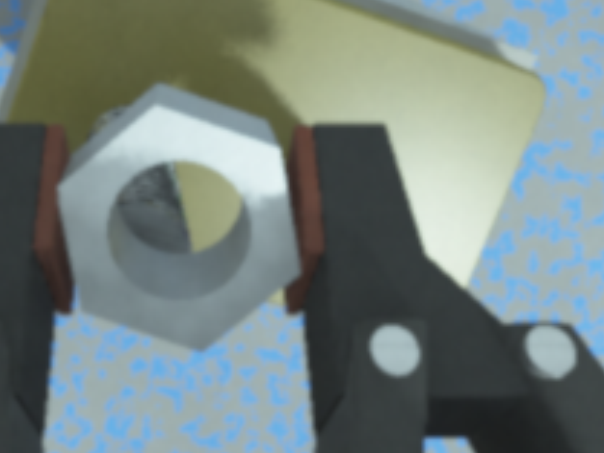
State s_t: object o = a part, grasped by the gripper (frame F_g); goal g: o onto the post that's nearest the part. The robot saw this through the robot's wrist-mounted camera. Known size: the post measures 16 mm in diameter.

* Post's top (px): [136, 258]
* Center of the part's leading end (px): [179, 192]
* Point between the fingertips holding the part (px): [179, 166]
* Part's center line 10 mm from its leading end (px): [179, 219]
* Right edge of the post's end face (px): [189, 250]
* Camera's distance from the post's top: 11.8 cm
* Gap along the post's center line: 3.0 mm
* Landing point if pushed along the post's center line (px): [177, 183]
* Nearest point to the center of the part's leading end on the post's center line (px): [137, 269]
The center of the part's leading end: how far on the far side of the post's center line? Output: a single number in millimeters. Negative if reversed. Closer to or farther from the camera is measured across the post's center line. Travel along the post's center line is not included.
-9.7
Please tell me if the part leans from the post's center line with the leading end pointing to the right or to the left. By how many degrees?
4.2° right
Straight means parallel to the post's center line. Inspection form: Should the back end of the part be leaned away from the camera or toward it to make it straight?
The back end should be leaned 4.7° away from the camera.
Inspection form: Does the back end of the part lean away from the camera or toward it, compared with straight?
The back end leans 4.7° toward the camera.
